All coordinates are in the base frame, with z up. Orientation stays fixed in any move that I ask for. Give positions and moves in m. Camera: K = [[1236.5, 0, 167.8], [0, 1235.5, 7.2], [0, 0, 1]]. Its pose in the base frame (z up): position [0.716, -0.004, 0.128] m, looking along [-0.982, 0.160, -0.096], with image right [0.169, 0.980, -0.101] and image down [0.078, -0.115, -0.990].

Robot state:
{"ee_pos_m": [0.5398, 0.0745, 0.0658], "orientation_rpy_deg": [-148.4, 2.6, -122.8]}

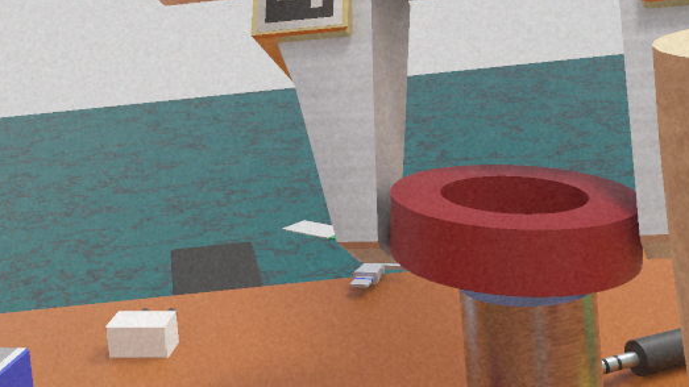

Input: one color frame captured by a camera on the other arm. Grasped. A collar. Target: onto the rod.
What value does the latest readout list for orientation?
[-148.4, 2.6, -122.8]
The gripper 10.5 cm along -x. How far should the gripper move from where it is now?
[-0.1050, 0.0000, 0.0000]
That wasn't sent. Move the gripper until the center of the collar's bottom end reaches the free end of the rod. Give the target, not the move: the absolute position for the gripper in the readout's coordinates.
[0.5317, 0.0801, 0.0579]
